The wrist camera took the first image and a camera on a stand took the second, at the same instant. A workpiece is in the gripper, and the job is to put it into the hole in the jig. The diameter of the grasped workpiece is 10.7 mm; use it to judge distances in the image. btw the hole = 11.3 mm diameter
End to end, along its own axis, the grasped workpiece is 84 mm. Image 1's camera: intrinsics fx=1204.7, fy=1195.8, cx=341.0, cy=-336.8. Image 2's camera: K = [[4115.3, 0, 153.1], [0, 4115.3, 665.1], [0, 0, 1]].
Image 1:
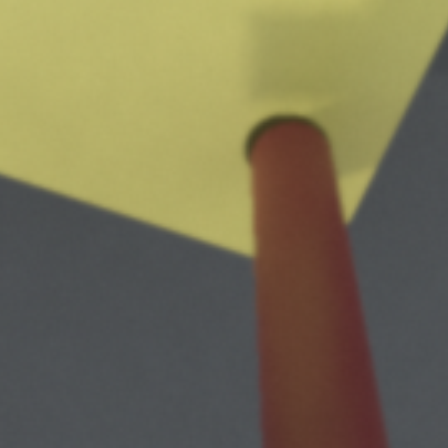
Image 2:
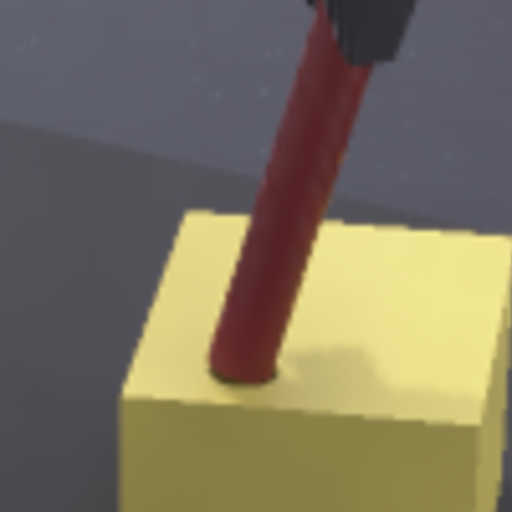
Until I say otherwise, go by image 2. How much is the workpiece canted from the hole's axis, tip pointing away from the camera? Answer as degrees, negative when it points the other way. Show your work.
If it were straight, the workpiece would be seen about 62° from end-on
It's seen about 61° from end-on
Its rear end leans 62 - 61 = 1° towards the camera, so its tip points away from the camera
=> 1

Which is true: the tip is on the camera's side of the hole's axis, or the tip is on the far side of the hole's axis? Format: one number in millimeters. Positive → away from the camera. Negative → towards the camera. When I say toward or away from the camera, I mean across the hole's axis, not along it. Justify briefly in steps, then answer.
Image 2: tip at (239, 364), hole at (243, 370)
Image 1: tip at (292, 163), hole at (287, 150)
Let g be the gap along the axis, d the offset away from image 2's camera, and s the offset to the right in image 2
s ≈ -0.6 mm
In image 2 it looks 0.9 mm out along the axis: 0.89 g + 0.47 d = 0.9
In image 1 it looks 0.7 mm across the axis (right is positive): -0.98 d + 0.19 s = 0.7
Solving: g = 1.4 mm, d = -0.8 mm
=> -0.8

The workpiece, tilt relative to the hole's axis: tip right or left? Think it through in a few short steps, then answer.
Tip at (239, 364)
50 mm back along its center line: (330, 83)
If it were straight, that would be at (246, 66)
The difference has a component of 83.6 px right
At about 6.71 px/mm, that's 83.6 / 6.71 = 12.5 mm
Its rear end leans asin(12.5 / 50) = 14° that way, so its tip points left
=> left

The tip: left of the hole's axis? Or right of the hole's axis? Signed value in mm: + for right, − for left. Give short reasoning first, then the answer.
Tip at (239, 364), hole at (243, 370)
Gap along the axis ≈ 1.5 mm
Pushed straight in, it lands at (239, 372)
Its miss has a component of 3.9 px left
Scale that way ≈ 6.42 px/mm
Offset = 3.9 / 6.42 = 0.6 mm
=> -0.6

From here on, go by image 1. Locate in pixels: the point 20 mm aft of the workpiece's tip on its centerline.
(301, 247)

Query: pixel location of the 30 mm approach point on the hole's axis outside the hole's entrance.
(274, 343)

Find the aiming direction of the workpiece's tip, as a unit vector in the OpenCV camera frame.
[-0.10, -0.06, 0.99]

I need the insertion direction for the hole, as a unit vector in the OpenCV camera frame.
[0.00, -0.29, 0.96]

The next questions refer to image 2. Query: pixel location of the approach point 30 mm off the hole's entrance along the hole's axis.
(247, 195)

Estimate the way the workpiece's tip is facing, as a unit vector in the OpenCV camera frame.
[-0.26, 0.80, 0.55]

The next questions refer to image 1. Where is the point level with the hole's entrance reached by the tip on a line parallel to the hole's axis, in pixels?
(292, 155)
